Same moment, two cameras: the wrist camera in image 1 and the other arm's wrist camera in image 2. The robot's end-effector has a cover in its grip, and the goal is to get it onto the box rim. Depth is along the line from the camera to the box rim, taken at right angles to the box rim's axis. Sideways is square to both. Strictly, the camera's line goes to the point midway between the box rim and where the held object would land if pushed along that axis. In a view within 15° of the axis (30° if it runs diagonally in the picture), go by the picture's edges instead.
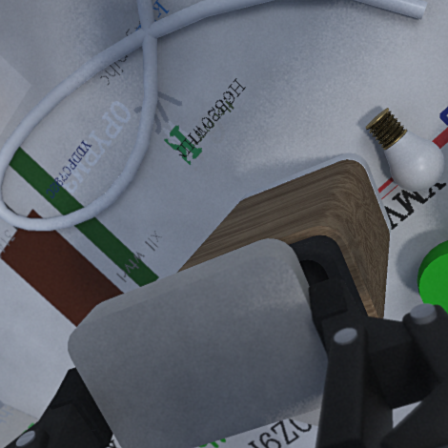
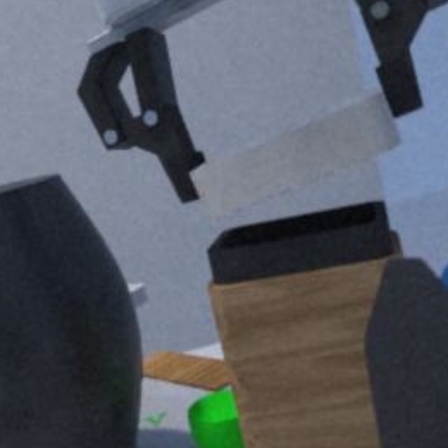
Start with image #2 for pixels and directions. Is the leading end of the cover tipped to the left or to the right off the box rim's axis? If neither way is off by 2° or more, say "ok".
Right

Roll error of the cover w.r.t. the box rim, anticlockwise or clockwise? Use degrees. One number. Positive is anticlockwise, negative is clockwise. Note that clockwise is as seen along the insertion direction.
-1

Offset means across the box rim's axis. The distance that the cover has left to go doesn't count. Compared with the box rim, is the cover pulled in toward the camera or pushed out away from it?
Pulled in

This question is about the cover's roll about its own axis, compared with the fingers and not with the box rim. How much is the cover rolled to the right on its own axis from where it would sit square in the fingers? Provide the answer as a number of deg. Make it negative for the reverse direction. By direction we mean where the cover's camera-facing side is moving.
1
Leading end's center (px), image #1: [211, 339]
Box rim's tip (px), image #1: [261, 331]
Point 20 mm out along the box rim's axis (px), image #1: [244, 368]
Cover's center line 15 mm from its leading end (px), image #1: [201, 366]
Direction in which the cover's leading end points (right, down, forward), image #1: [0.10, -0.33, 0.94]
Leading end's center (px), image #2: [305, 174]
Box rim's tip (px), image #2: [297, 225]
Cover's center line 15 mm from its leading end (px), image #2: [286, 130]
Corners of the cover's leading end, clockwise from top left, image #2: [229, 197], [397, 129], [404, 145], [205, 224]
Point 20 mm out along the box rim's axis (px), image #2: [285, 166]
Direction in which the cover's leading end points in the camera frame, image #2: [0.41, 0.90, 0.16]
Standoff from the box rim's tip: 17.1 mm
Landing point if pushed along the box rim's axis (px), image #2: [315, 227]
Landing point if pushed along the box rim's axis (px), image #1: [228, 310]
